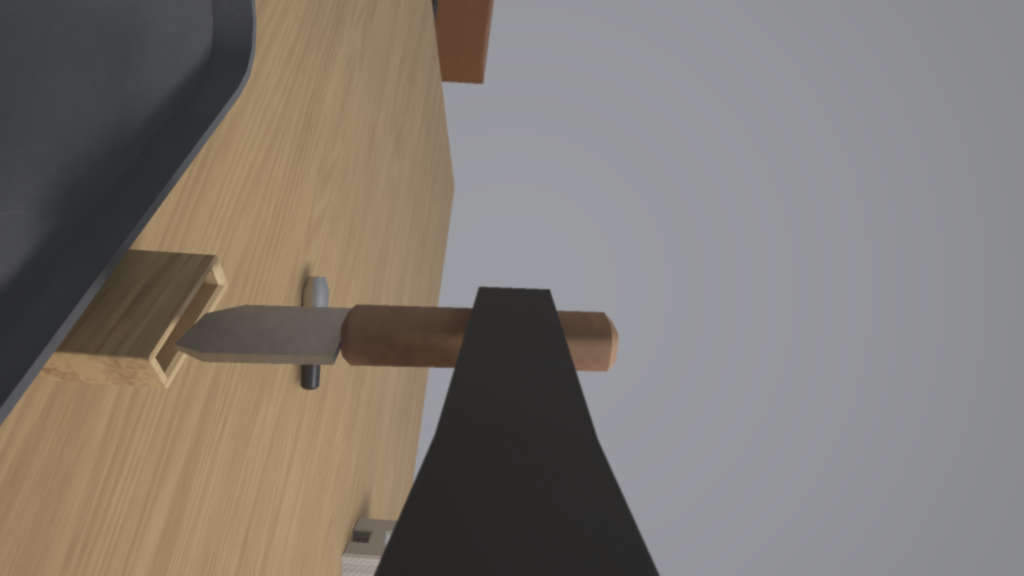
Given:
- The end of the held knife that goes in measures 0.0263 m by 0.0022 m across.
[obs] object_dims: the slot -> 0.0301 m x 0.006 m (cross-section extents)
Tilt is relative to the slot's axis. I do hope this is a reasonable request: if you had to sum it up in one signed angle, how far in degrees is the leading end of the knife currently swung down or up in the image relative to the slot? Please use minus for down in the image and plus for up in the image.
-3°
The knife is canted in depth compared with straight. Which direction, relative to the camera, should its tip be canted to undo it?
Away from the camera
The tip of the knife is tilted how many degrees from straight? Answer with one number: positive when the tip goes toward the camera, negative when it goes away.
+5°
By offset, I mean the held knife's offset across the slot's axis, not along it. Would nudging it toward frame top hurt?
No
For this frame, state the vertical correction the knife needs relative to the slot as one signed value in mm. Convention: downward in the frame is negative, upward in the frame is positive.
+3.0 mm
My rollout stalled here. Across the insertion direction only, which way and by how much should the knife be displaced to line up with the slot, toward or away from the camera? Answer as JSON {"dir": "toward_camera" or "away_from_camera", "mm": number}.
{"dir": "away_from_camera", "mm": 7.3}
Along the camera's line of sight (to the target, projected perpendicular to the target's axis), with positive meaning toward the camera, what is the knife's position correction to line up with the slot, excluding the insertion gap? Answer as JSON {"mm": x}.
{"mm": -7.3}
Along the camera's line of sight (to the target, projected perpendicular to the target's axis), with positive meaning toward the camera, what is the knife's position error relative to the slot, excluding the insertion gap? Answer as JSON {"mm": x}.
{"mm": 7.3}
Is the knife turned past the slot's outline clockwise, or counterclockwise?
clockwise
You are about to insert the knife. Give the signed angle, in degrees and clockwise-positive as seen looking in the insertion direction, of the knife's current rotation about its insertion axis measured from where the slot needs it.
+22°
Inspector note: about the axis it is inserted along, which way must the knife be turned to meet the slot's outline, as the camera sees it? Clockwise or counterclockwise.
counterclockwise
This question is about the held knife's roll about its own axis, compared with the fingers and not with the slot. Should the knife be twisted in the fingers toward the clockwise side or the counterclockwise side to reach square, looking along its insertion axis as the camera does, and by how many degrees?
the counterclockwise side, 13 degrees
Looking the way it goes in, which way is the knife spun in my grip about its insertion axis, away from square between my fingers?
Clockwise
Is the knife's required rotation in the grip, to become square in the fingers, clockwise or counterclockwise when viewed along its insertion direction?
Counterclockwise
